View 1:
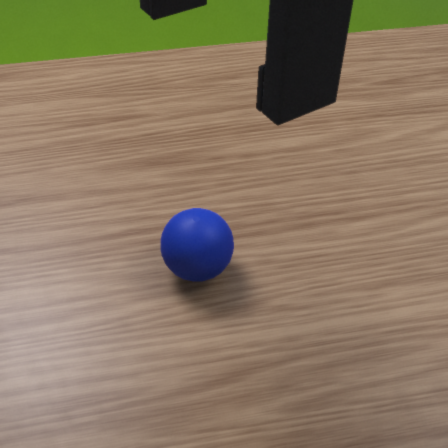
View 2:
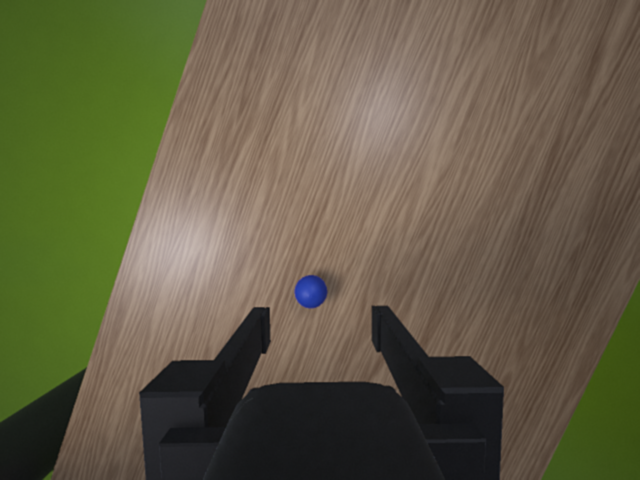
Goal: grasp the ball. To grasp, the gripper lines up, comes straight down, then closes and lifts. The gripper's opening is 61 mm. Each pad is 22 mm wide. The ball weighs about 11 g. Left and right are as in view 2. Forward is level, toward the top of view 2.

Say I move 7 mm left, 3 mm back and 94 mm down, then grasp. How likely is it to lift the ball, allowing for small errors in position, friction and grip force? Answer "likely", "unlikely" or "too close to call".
too close to call

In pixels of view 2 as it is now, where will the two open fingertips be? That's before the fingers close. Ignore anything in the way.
(281, 287) and (344, 286)

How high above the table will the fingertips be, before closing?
19 mm
